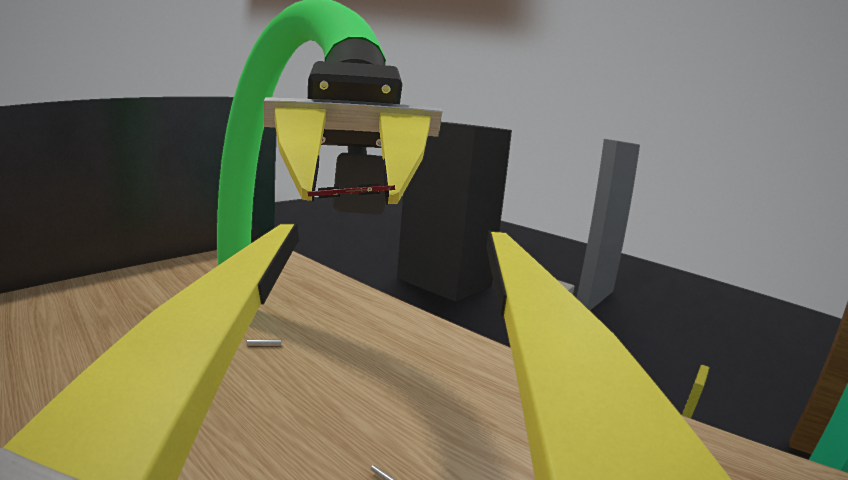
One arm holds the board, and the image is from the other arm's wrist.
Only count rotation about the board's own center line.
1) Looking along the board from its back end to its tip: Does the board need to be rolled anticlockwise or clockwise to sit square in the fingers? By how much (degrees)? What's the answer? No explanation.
Anticlockwise, 7°

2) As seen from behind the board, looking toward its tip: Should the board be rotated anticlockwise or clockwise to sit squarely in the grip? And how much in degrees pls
Anticlockwise, 7°
